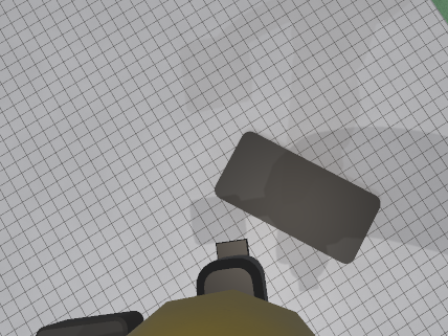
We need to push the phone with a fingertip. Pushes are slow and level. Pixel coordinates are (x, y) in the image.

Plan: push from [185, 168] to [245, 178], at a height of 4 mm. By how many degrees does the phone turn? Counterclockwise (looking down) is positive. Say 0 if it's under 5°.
0
